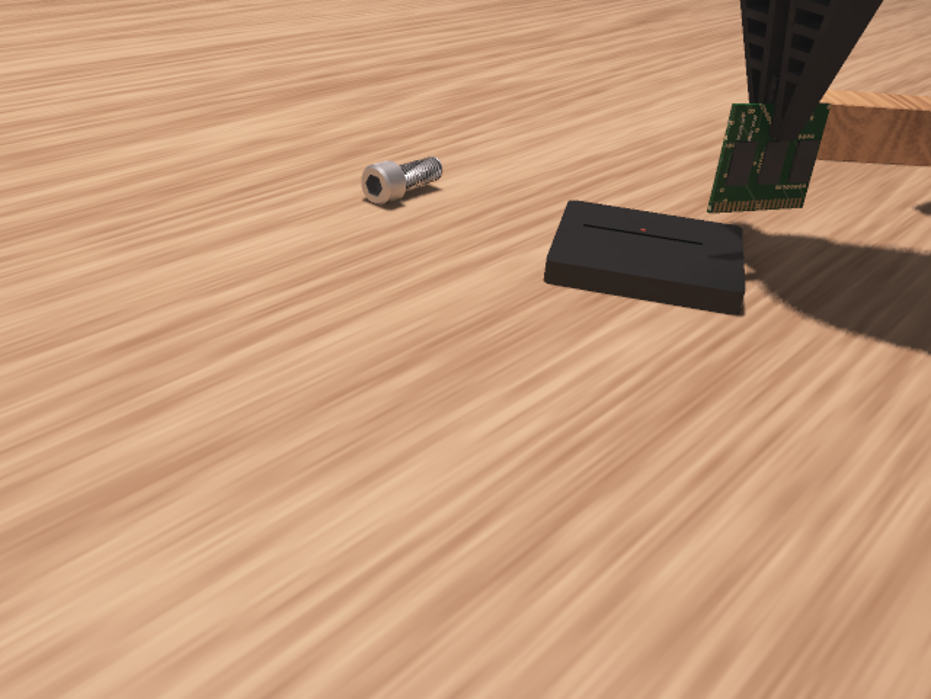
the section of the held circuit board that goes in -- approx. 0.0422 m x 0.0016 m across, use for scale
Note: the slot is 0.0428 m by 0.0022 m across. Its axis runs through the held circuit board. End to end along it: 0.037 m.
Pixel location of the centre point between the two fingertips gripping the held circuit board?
(773,134)
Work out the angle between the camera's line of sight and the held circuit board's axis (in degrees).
73 degrees
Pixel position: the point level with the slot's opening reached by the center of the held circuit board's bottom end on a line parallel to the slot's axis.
(746,249)
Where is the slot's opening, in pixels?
(642,234)
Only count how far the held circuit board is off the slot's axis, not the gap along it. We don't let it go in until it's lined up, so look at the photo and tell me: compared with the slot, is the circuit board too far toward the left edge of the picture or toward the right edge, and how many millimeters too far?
Toward the right edge, 36.6 mm
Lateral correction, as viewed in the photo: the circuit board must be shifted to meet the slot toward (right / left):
Left
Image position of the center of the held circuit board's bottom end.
(755,210)
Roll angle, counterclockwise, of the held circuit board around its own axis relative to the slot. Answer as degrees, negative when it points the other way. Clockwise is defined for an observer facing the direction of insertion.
+39
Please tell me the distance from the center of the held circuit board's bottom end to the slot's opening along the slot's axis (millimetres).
14.9 mm
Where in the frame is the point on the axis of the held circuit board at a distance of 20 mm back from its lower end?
(770,154)
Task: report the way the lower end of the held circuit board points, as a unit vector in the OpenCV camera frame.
[-0.12, 0.89, 0.45]
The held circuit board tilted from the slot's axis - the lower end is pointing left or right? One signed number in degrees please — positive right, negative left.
-1
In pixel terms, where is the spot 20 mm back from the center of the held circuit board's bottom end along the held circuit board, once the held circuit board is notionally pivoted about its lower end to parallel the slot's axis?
(768,154)
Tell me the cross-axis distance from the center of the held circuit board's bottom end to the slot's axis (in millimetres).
36.8 mm
